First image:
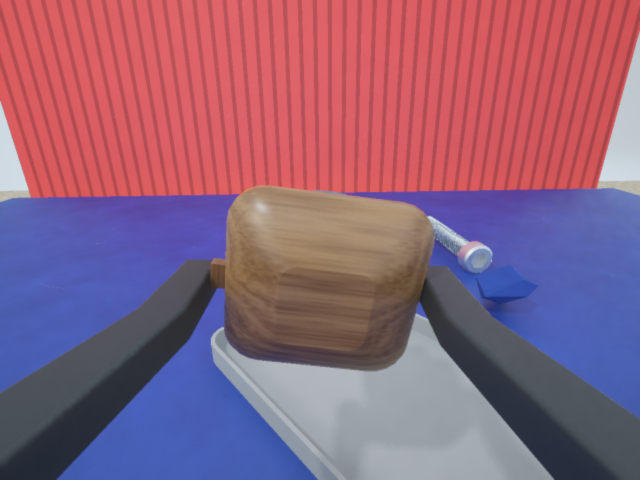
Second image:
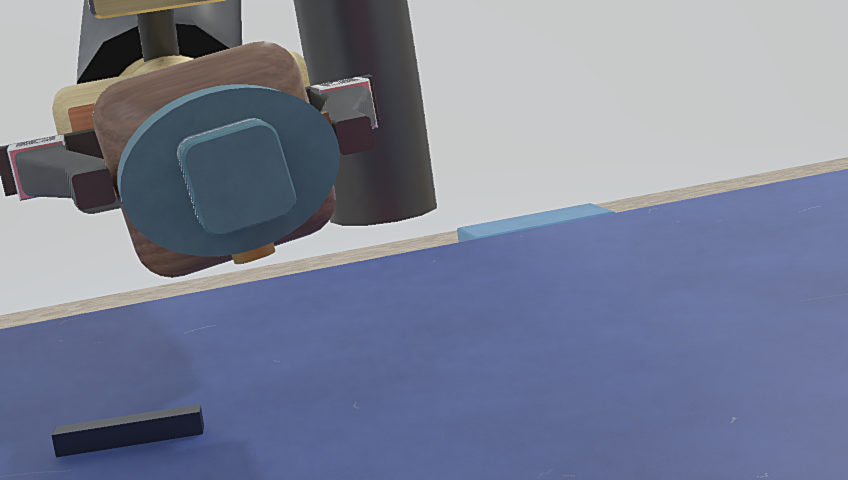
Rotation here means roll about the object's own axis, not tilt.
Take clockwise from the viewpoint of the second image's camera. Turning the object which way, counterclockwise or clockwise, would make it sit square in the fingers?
clockwise
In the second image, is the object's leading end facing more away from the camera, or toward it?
toward
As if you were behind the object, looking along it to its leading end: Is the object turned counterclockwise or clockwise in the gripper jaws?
clockwise
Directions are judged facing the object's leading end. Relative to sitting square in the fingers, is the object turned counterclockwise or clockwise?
counterclockwise
